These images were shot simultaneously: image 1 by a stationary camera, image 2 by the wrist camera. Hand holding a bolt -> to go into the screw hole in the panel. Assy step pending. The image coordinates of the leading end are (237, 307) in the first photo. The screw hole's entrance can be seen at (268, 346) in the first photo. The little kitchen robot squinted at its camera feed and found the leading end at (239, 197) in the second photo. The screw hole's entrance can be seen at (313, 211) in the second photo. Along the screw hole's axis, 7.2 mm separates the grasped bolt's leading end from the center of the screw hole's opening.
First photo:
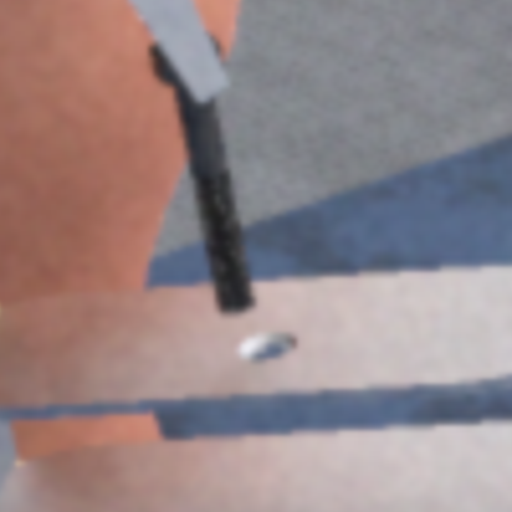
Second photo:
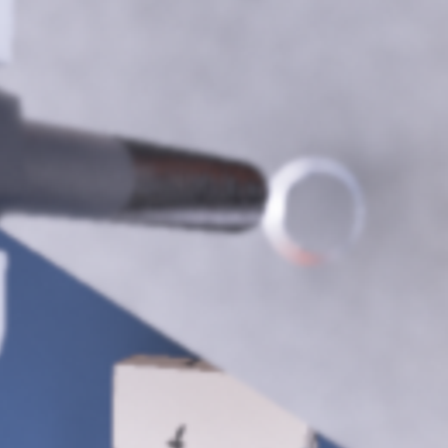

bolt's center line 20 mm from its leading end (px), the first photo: (212, 186)
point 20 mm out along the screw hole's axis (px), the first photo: (244, 226)
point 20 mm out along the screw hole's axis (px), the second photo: (208, 197)
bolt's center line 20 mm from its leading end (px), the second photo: (115, 179)
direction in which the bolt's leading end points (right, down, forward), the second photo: [0.43, -0.05, 0.90]
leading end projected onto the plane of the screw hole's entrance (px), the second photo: (275, 202)
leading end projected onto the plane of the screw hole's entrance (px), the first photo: (245, 350)
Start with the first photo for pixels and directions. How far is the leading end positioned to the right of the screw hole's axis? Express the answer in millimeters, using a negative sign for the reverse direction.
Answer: -3.5
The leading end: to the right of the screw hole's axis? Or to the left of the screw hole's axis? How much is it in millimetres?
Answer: 3.5 mm left
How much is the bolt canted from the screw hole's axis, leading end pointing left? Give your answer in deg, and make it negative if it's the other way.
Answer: 0.0
